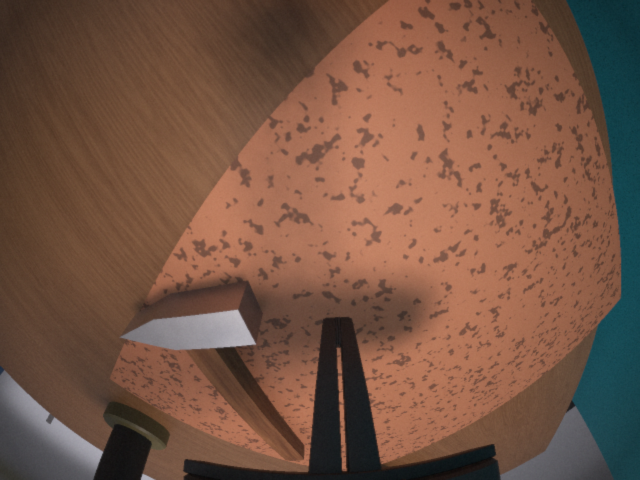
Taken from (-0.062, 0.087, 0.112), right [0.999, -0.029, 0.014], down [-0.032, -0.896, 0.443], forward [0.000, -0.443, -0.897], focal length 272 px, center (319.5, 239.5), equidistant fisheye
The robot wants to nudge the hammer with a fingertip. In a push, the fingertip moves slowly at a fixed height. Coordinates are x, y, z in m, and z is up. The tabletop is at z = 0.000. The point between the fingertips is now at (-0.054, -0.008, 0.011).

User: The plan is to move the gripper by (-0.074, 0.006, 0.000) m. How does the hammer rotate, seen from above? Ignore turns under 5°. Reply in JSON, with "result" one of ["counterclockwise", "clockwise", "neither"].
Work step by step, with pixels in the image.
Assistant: The push goes from (337, 320) to (195, 311).
In the image, it goes mostly left.
The center of mass is at (203, 337).
The push's line passes above the center of mass.
Pushing left, above the center of mass, turns it counterclockwise.
Answer: {"result": "counterclockwise"}
